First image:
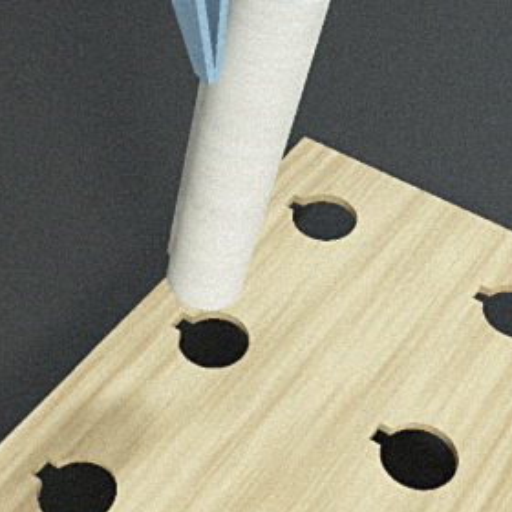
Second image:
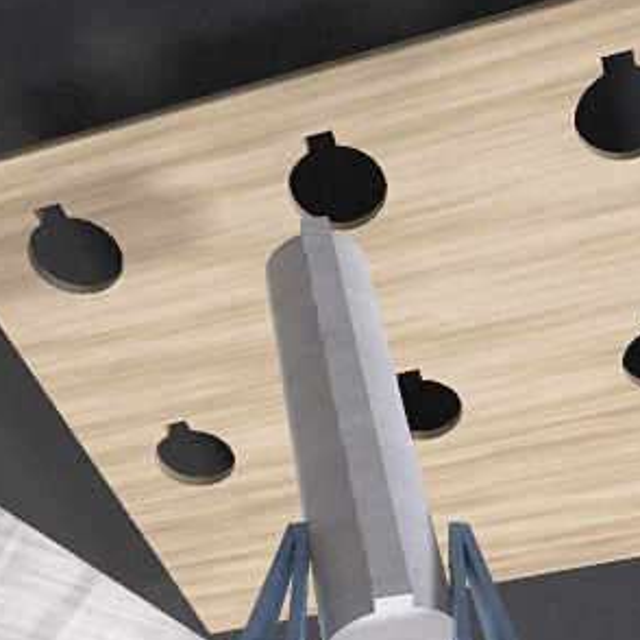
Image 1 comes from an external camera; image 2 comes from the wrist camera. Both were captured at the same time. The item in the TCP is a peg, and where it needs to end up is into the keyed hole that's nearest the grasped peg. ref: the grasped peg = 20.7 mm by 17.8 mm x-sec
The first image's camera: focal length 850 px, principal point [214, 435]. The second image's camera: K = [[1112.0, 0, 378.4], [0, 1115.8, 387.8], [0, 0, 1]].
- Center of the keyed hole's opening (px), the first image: [213, 339]
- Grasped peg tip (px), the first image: [204, 281]
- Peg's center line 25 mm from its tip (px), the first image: [225, 198]
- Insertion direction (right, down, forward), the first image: [0.01, 0.53, 0.85]
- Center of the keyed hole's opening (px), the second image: [337, 189]
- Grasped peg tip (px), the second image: [316, 271]
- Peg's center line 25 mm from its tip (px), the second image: [337, 376]
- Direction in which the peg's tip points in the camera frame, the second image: [-0.17, -0.73, 0.66]
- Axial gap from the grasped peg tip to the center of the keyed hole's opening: 25.0 mm
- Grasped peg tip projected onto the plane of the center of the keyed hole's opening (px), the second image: [321, 191]
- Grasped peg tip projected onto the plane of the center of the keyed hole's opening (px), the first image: [205, 346]
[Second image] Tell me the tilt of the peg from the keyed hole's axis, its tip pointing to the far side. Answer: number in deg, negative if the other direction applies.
-4
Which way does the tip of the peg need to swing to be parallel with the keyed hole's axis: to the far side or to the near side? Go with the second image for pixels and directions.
Far side
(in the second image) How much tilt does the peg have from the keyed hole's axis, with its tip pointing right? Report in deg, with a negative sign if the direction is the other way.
-10
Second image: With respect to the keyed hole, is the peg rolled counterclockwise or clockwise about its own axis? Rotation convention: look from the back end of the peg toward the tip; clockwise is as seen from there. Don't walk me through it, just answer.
Clockwise
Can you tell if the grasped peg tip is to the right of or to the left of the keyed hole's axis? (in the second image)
Left
